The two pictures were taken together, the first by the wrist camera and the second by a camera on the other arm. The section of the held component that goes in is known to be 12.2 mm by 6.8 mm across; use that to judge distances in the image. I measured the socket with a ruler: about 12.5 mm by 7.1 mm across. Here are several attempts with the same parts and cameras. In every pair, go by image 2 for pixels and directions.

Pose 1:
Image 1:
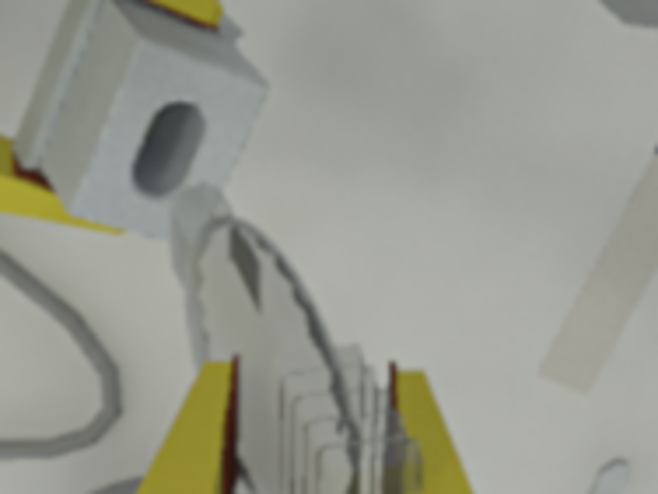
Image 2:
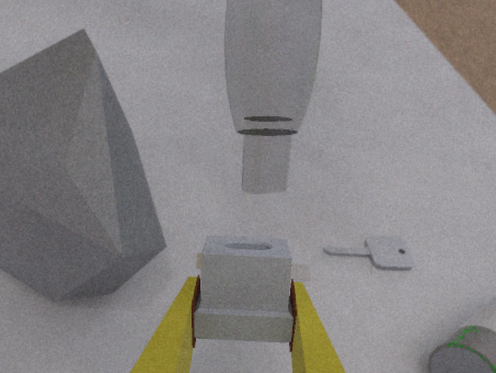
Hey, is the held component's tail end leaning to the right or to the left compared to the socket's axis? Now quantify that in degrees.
0°

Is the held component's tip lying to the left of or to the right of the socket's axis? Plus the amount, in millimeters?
Right, 4 mm

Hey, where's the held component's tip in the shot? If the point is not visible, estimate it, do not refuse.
(264, 189)

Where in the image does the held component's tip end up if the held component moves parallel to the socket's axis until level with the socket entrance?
(261, 245)

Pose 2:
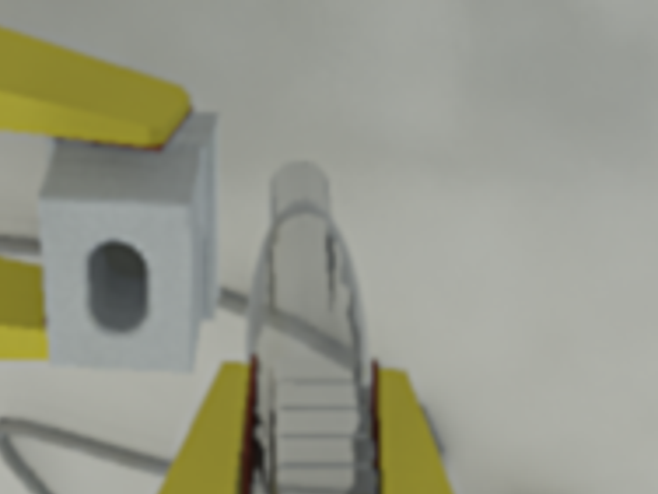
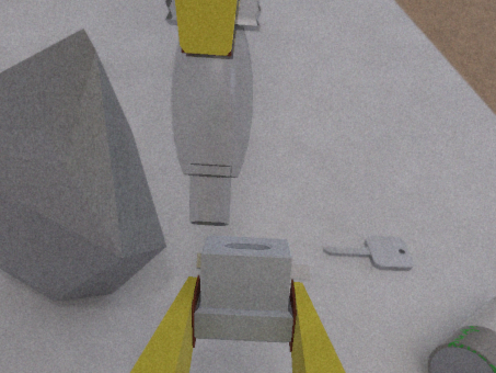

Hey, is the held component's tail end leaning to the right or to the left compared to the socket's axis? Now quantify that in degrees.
0°

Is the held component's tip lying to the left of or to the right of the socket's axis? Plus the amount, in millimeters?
Left, 11 mm

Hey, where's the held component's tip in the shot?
(209, 223)

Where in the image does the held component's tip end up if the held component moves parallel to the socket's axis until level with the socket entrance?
(209, 224)

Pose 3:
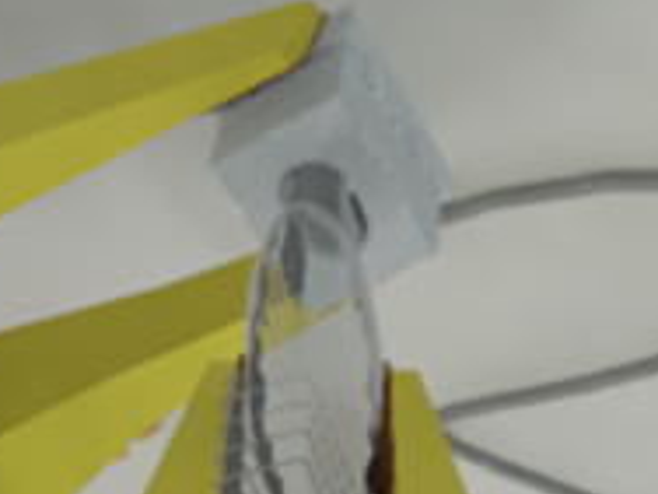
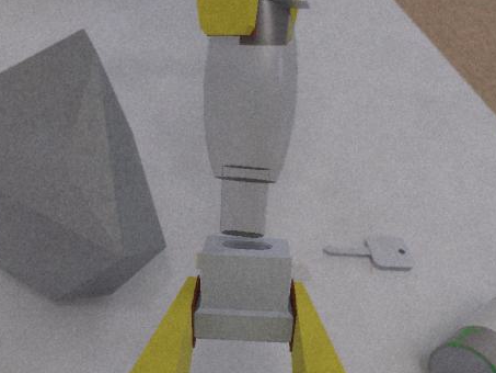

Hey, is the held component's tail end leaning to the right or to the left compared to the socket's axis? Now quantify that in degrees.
Right, 1°

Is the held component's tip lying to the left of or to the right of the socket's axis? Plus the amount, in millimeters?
Left, 1 mm

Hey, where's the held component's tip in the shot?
(242, 234)

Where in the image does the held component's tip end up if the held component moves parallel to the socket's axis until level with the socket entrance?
(242, 244)
